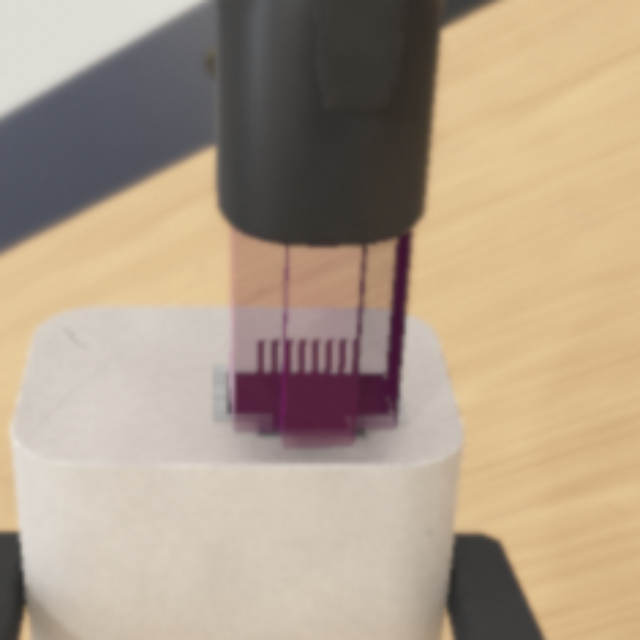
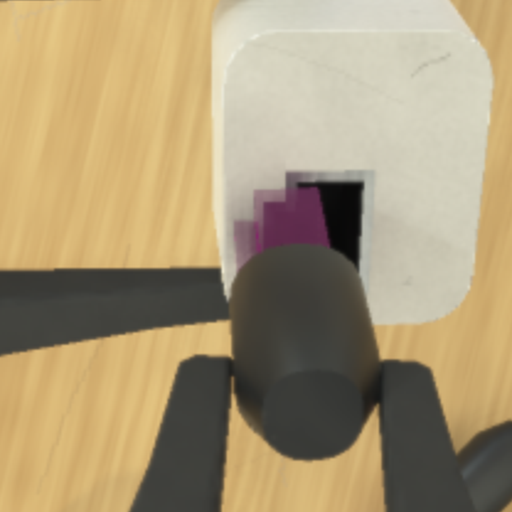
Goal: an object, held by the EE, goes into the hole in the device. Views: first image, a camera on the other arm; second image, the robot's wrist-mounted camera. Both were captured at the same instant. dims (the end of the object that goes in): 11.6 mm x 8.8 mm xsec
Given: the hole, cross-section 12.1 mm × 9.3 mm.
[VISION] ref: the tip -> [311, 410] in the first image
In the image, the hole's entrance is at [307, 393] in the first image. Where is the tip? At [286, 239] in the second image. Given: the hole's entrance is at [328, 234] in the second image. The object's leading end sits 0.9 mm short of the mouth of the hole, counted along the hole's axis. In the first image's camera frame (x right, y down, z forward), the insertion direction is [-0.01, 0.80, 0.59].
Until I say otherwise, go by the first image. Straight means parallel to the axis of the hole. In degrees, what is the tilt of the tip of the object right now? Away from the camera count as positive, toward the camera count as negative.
+2°

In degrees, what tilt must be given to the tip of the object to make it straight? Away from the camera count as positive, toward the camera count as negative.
-2°

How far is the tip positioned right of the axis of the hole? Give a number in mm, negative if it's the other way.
0.3

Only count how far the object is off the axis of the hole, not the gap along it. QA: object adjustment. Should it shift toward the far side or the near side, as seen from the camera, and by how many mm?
Far side, 4.5 mm

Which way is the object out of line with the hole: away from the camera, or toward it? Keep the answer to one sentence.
It is out of line toward the camera.

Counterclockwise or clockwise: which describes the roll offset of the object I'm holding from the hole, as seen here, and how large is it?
Counterclockwise, 3°.
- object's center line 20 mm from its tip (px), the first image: [323, 134]
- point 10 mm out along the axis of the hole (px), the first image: [312, 266]
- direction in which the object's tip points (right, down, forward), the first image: [-0.01, 0.78, 0.62]
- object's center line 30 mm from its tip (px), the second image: [308, 388]
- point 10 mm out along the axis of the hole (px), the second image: [341, 277]
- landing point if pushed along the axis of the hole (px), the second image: [286, 235]
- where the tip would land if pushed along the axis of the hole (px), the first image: [310, 421]

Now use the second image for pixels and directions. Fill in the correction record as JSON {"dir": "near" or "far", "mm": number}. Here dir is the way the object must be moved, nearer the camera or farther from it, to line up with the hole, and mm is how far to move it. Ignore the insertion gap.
{"dir": "far", "mm": 1.1}
